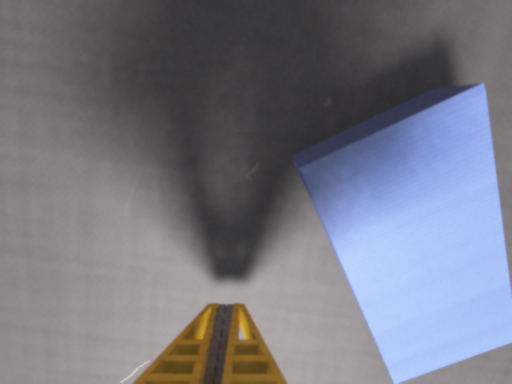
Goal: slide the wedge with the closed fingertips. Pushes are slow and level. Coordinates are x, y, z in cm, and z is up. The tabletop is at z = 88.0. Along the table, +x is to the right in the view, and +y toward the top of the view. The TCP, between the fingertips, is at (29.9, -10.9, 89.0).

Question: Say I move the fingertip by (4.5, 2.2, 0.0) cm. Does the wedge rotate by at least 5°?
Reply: No.

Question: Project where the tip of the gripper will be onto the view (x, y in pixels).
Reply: (372, 248)

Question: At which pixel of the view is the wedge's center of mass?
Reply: (408, 231)

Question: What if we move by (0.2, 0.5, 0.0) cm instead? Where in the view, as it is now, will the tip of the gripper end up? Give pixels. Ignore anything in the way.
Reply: (233, 298)

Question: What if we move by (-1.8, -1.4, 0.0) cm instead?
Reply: (175, 348)

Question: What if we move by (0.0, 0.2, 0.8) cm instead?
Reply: (223, 324)

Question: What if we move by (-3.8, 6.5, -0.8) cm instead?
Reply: (94, 101)
